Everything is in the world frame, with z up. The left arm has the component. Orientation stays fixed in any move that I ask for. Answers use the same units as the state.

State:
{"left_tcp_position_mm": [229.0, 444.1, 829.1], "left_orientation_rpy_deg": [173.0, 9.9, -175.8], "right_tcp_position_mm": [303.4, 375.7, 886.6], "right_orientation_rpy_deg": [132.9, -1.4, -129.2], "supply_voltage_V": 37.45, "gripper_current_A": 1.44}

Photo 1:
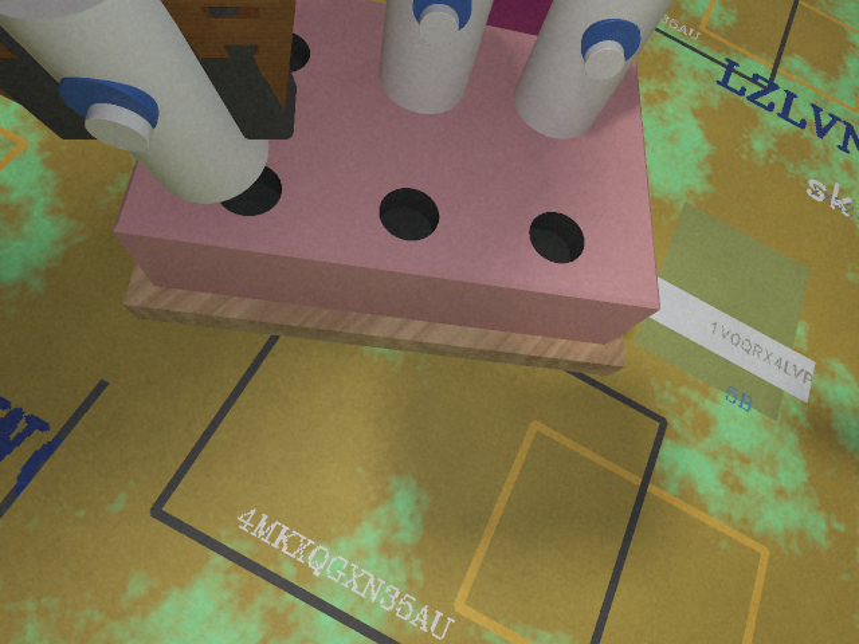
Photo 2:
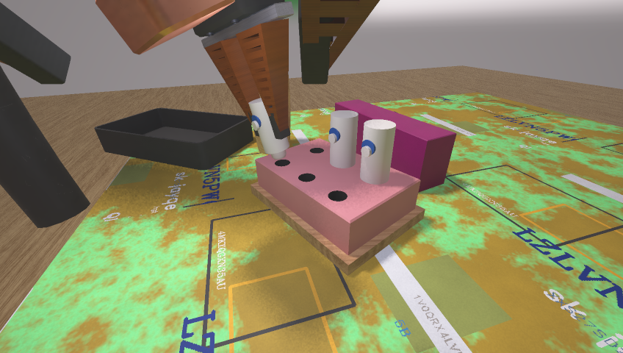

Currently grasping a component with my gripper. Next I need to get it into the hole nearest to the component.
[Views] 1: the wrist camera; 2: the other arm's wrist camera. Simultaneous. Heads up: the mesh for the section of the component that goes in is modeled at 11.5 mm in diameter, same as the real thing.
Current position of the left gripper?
[229.0, 444.1, 829.1]
